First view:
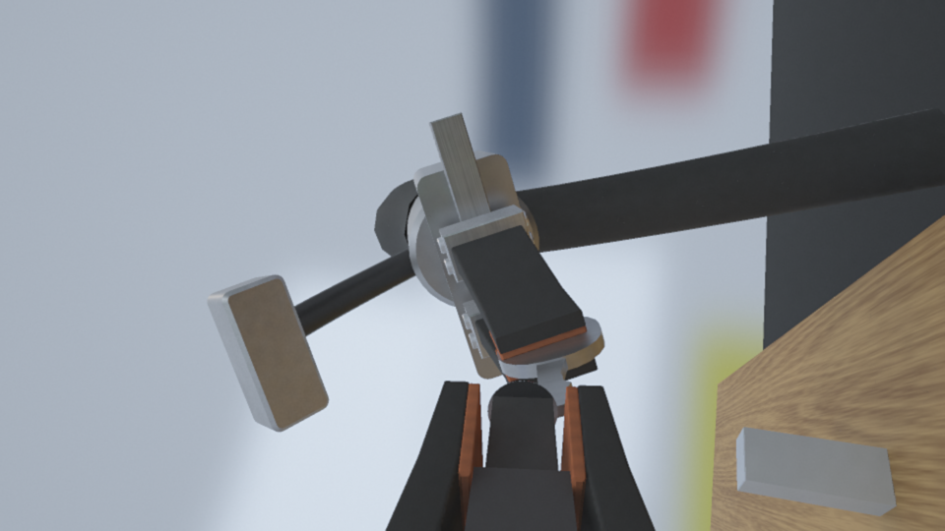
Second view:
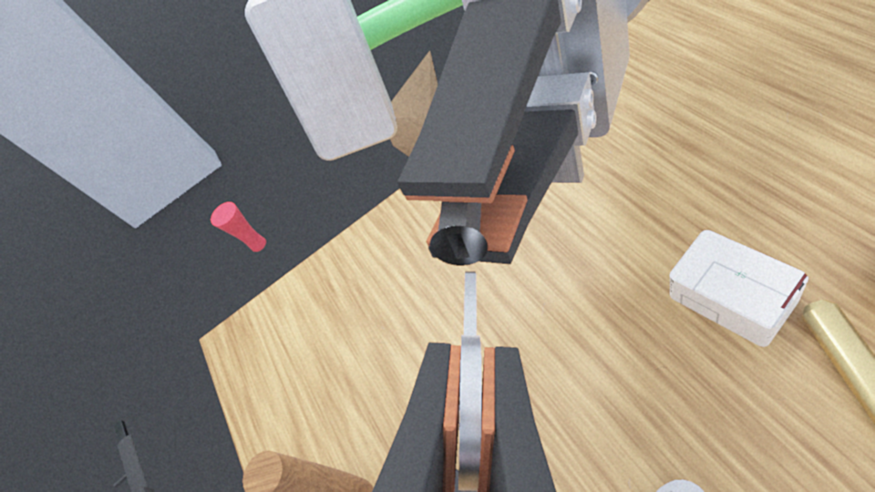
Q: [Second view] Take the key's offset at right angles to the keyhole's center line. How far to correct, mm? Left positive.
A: 3.0 mm

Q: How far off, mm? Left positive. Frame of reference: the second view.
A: -3.0 mm

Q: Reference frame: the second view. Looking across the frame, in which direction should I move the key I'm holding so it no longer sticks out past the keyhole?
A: To the left.

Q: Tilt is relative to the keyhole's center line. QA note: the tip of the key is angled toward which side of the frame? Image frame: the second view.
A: Left

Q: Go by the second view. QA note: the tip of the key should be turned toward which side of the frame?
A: Right

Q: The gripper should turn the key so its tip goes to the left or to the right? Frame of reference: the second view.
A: So the tip goes to the right.

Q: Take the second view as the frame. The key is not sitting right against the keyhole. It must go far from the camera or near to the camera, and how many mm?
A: Near to the camera, by 6.6 mm.

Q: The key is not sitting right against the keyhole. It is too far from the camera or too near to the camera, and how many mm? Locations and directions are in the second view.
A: Too far from the camera, by 6.6 mm.

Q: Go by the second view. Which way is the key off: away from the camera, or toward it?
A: away

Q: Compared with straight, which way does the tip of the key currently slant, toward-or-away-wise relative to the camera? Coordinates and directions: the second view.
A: Away from the camera

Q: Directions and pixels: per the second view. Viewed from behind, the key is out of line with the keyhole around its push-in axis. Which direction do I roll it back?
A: Counterclockwise
